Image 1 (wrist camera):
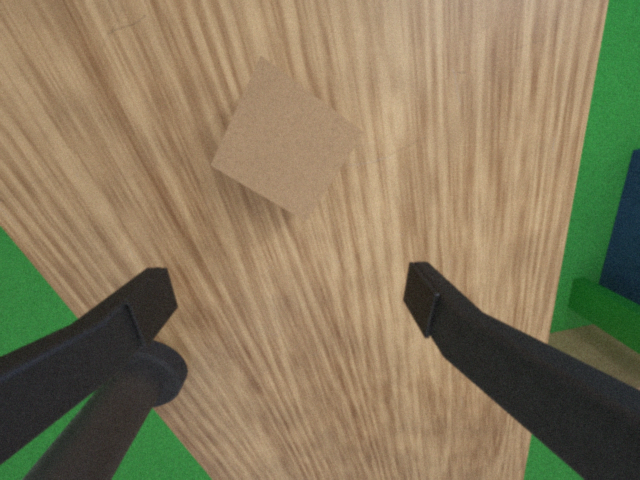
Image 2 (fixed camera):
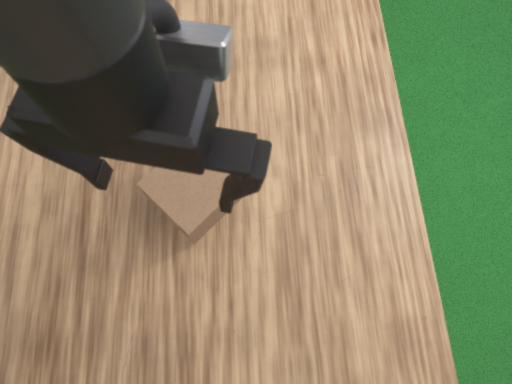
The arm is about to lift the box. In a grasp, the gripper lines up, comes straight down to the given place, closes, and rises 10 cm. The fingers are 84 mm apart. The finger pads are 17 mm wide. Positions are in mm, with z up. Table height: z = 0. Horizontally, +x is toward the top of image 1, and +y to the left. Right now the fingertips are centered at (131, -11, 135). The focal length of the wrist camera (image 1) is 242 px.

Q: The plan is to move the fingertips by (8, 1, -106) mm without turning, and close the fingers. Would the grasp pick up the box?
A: No.

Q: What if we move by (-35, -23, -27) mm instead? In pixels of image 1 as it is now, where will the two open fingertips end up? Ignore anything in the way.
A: (260, 313) and (419, 308)

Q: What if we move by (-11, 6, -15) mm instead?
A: (184, 290) and (376, 285)
